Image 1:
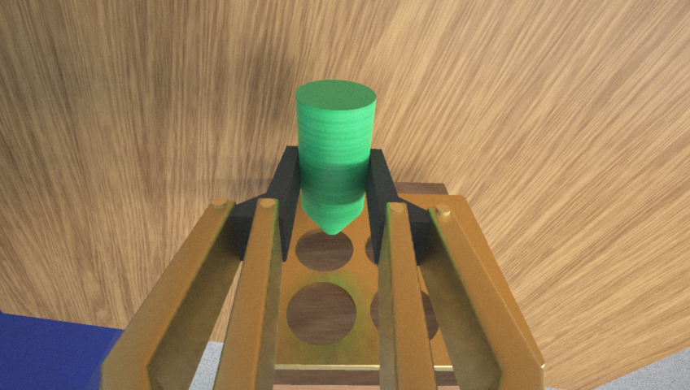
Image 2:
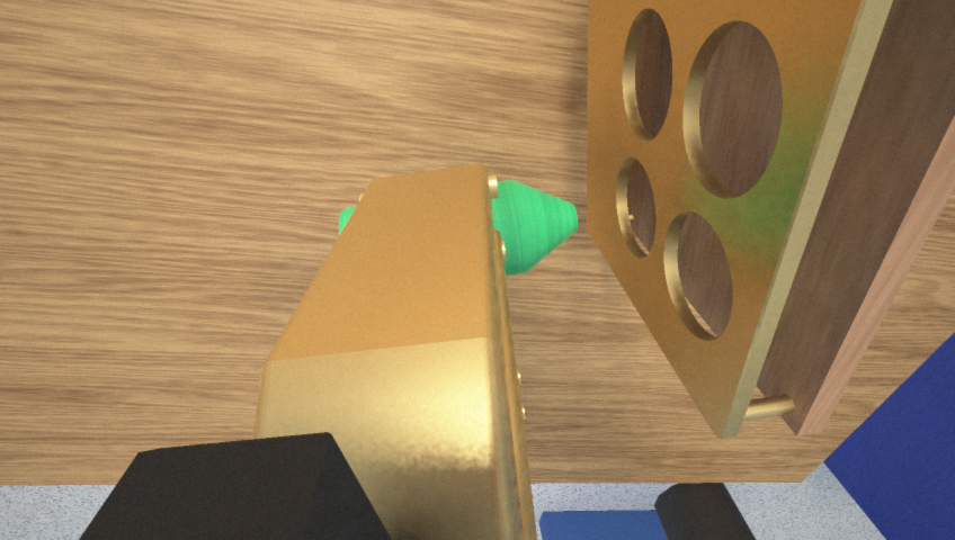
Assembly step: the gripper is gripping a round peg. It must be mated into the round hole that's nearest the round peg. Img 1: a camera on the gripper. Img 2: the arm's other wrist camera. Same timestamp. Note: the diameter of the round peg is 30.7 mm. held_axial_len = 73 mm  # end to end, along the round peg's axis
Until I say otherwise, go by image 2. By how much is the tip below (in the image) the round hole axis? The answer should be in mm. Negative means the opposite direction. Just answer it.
0

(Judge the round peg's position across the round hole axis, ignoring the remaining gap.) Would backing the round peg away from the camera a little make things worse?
No
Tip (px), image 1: [331, 228]
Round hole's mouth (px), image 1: [324, 247]
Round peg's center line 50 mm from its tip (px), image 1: [334, 146]
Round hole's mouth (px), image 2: [633, 208]
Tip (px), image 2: [573, 217]
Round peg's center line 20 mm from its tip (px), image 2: [513, 227]
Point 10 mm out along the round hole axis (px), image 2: [604, 213]
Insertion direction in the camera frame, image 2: [0.99, -0.16, -0.02]
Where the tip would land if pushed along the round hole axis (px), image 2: [641, 206]
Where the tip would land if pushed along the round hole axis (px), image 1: [330, 256]

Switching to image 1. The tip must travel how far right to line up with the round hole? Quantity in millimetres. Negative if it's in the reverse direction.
-4

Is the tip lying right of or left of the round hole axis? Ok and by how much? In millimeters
Right, 4 mm
